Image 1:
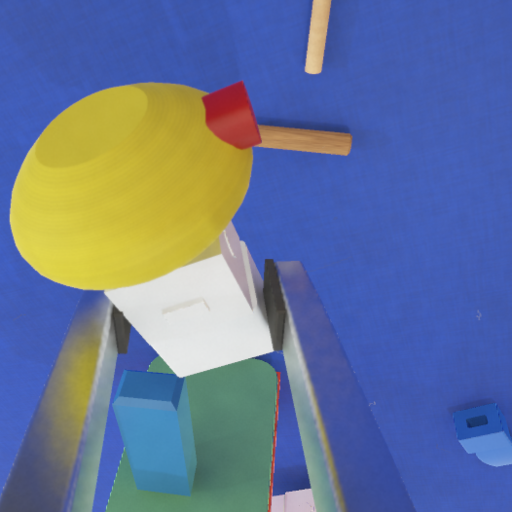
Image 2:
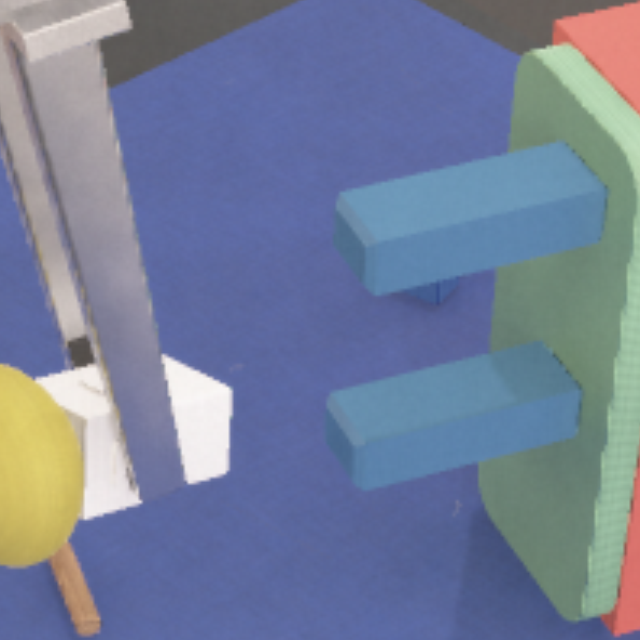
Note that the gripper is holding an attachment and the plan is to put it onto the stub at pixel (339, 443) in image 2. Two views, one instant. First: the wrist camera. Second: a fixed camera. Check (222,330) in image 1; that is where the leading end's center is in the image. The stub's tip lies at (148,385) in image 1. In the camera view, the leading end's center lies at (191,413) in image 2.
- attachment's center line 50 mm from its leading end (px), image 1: (143,208)
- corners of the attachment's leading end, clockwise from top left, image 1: (172,313), (265,284), (280,350), (177,379)
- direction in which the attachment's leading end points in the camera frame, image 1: [0.36, 0.56, 0.74]
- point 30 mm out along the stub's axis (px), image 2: (221,473)
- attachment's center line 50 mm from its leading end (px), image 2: (24,458)
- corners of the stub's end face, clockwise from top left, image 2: (325,405), (354,447), (352,481), (324,440)
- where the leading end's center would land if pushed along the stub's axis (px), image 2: (298,386)
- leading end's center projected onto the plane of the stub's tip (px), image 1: (225,391)
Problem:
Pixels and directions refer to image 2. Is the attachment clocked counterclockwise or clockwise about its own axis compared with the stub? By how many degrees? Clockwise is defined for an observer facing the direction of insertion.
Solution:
counterclockwise, 13°
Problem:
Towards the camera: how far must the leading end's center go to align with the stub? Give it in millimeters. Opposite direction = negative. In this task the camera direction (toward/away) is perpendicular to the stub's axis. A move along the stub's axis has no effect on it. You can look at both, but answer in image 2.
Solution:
19
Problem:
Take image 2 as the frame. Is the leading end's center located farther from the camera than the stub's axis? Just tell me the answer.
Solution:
yes
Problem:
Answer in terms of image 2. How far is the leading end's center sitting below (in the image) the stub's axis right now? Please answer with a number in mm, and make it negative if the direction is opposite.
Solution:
-16
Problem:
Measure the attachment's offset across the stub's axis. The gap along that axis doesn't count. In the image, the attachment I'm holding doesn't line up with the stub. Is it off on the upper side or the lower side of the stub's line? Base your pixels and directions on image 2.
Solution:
upper
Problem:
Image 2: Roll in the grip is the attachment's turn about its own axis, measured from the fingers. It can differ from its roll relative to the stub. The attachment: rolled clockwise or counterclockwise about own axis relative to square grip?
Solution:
counterclockwise
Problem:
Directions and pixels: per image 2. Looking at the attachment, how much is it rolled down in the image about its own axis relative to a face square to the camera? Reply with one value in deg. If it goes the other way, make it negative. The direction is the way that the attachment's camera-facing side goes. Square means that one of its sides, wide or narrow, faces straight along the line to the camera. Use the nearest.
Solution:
28
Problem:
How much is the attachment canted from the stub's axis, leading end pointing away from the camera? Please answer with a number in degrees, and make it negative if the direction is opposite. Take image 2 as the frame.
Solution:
20
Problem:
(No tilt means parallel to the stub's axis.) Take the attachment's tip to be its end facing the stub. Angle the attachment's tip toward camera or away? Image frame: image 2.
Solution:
toward
